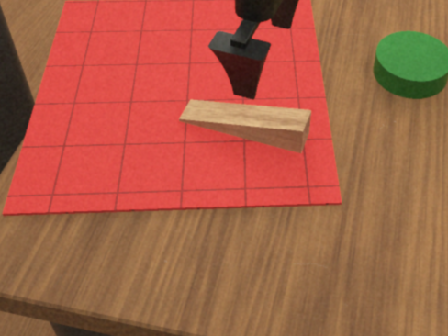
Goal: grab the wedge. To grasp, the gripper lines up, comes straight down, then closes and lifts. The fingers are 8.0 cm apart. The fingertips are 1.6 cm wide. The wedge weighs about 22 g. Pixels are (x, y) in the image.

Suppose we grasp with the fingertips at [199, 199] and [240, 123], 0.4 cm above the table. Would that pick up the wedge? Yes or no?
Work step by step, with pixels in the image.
Way in: a finger hits the wedge at [248, 114].
Answer: No
